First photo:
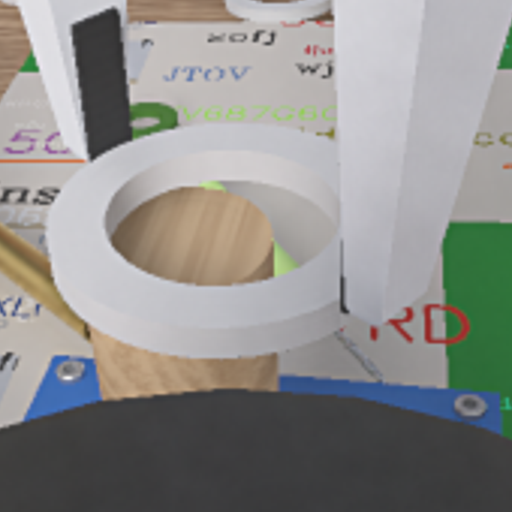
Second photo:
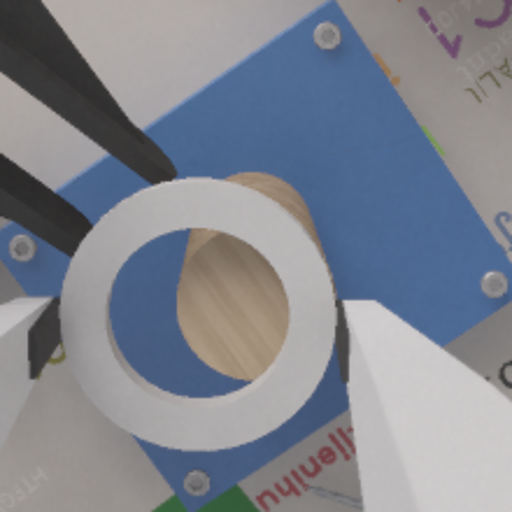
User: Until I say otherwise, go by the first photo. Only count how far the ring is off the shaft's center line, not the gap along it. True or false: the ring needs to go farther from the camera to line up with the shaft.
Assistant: True

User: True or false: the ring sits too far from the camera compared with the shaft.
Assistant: False

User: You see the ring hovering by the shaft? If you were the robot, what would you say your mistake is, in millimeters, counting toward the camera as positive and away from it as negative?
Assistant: +6.5 mm

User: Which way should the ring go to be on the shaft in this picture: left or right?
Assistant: left

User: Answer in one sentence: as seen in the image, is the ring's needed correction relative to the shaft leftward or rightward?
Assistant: Its needed correction is leftward.

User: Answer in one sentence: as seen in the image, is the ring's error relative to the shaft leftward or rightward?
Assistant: Its error is rightward.
